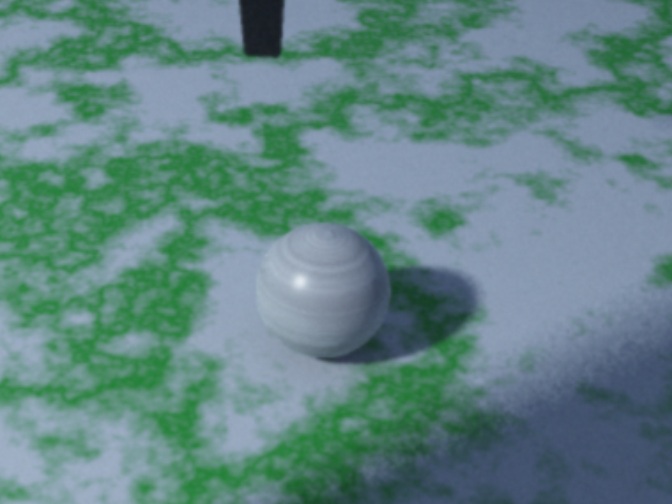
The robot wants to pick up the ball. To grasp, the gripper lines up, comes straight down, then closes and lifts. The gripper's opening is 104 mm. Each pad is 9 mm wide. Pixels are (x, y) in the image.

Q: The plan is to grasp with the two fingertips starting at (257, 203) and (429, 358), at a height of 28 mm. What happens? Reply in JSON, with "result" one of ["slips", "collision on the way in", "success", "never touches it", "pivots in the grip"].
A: {"result": "success"}
